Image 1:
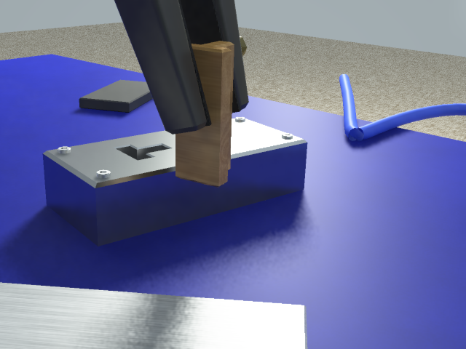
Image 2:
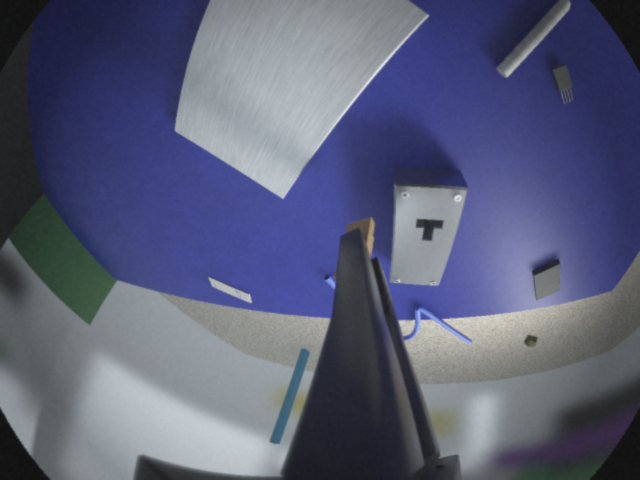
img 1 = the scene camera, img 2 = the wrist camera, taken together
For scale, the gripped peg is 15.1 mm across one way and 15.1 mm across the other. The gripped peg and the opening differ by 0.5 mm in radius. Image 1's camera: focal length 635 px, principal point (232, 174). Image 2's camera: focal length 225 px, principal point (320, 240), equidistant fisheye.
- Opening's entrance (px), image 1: (146, 149)
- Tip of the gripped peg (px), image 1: (210, 176)
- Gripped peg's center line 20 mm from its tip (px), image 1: (211, 112)
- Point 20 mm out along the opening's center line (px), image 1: (145, 93)
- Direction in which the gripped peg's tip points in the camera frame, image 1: [-0.03, 0.94, 0.34]
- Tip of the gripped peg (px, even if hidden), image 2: (364, 228)
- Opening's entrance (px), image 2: (428, 230)
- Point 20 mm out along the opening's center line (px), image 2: (431, 256)
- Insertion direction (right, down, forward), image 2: [0.26, -0.71, 0.65]
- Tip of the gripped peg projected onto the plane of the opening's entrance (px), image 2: (365, 226)
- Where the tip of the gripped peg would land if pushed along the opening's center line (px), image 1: (210, 181)
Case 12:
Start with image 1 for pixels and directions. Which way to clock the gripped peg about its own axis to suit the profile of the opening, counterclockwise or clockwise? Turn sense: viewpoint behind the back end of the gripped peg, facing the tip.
Clockwise
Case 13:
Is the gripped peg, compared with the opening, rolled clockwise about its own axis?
No
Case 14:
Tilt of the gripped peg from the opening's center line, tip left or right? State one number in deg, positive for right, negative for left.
0
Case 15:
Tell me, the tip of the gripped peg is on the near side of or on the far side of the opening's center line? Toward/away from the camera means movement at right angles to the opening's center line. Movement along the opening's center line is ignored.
Near side
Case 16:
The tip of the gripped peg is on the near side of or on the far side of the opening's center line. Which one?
Near side
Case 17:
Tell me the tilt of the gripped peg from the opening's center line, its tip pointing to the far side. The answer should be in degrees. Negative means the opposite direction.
0
